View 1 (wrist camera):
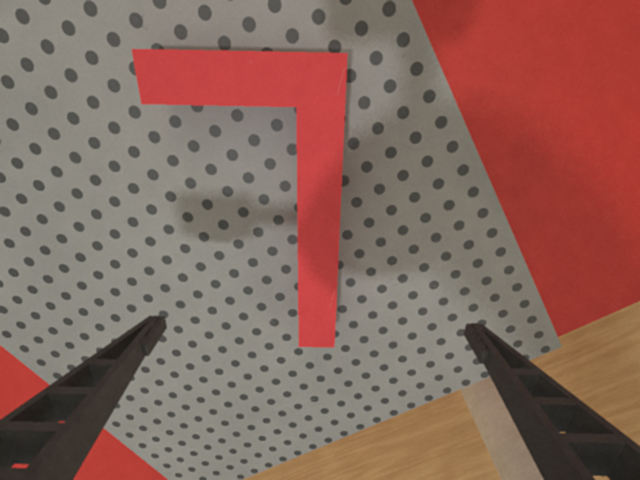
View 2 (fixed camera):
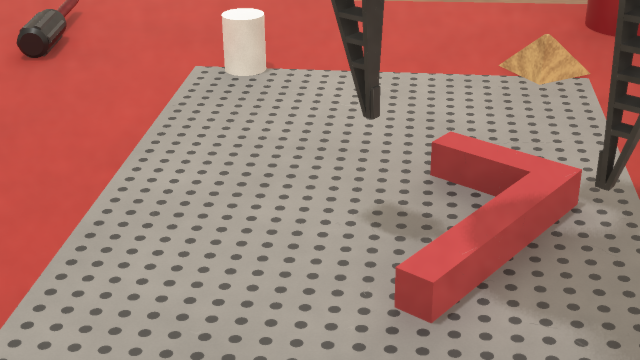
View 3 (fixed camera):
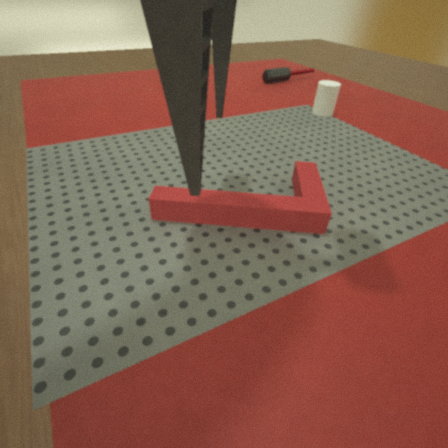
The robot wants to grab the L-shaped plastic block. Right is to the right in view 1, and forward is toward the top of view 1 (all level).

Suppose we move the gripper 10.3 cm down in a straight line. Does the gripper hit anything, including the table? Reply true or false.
true
